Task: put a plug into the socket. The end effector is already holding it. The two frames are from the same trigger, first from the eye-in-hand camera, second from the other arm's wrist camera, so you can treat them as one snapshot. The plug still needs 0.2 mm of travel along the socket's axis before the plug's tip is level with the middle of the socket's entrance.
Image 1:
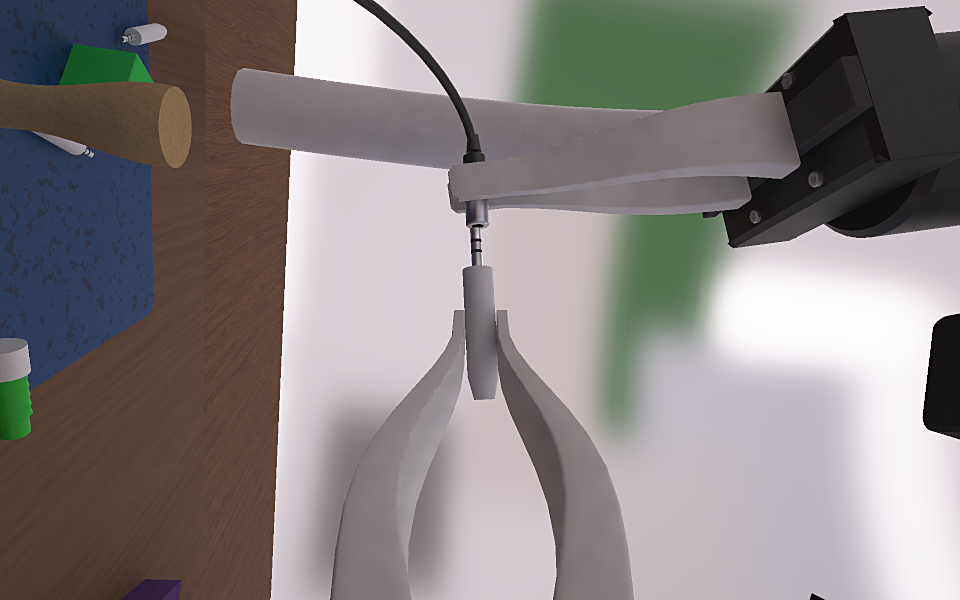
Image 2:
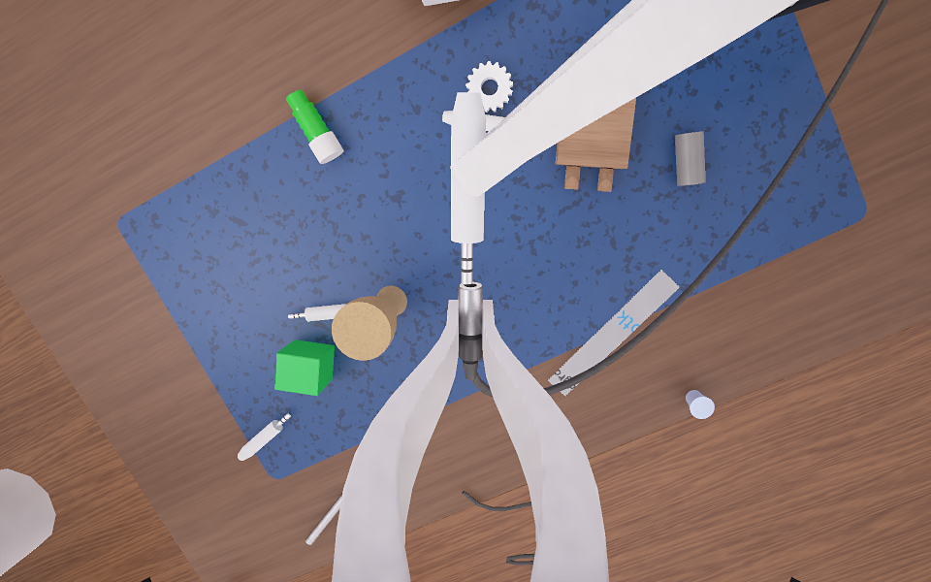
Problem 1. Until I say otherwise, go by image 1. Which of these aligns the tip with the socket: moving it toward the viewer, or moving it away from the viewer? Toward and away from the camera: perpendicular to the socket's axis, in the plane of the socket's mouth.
Toward
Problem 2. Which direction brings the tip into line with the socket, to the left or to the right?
Right
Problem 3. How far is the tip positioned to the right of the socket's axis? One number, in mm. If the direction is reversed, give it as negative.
-0.8
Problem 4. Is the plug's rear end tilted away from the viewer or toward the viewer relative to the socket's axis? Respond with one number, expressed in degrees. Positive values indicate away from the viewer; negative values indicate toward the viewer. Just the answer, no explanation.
-1
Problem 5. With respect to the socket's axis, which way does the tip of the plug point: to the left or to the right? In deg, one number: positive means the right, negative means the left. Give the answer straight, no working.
0
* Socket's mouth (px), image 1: (477, 225)
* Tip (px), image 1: (475, 227)
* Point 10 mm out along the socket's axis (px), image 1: (479, 255)
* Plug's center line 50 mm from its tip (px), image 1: (483, 383)
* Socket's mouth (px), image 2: (470, 285)
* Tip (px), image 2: (466, 284)
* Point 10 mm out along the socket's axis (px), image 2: (470, 253)
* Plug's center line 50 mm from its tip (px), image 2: (468, 111)
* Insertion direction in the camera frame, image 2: [0.00, 0.94, 0.33]
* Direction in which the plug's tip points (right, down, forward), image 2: [-0.01, 0.94, 0.33]
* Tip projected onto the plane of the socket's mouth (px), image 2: (466, 284)
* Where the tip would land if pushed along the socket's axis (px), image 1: (475, 227)
